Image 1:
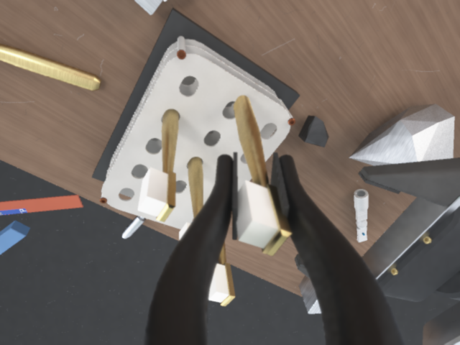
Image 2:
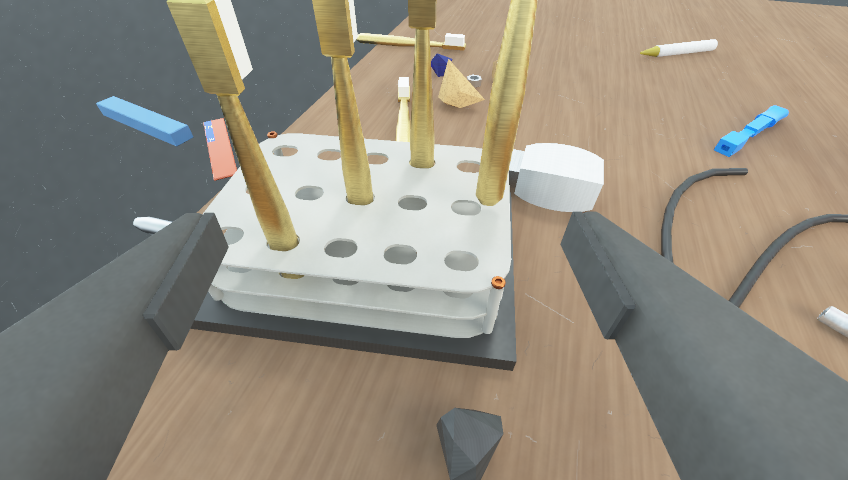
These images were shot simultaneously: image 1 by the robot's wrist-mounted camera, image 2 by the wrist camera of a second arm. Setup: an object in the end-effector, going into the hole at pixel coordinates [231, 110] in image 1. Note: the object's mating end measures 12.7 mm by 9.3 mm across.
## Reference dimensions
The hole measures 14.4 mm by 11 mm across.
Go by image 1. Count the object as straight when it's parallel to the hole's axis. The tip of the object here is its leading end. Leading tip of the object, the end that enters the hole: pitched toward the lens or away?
Away
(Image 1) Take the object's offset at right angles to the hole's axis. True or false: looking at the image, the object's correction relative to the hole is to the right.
False
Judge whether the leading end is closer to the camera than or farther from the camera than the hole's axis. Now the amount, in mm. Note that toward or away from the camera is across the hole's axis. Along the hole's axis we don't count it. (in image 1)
closer, 6 mm
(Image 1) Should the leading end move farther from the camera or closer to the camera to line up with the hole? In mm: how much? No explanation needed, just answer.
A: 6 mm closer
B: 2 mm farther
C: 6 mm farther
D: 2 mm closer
C
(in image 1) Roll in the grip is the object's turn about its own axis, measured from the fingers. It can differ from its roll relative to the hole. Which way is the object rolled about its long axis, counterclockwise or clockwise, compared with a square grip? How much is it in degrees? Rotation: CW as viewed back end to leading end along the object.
clockwise, 27°
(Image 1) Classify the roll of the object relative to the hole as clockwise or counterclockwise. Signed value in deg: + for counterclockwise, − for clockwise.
+6
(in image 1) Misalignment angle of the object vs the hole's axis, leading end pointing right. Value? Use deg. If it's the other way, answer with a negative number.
+3
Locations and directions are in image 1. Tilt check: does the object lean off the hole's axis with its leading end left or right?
right
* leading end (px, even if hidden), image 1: x=241, y=102
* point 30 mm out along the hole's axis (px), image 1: x=238, y=131
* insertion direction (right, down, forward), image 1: [-0.15, -0.61, 0.78]
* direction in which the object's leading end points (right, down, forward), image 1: [-0.07, -0.55, 0.83]
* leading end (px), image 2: x=488, y=202
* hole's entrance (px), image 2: x=466, y=207
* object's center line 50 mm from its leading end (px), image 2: x=507, y=94
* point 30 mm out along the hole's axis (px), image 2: x=472, y=154
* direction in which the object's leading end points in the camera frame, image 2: [-0.04, 0.76, 0.65]
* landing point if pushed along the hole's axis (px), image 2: x=486, y=210
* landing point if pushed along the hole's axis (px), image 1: x=239, y=99
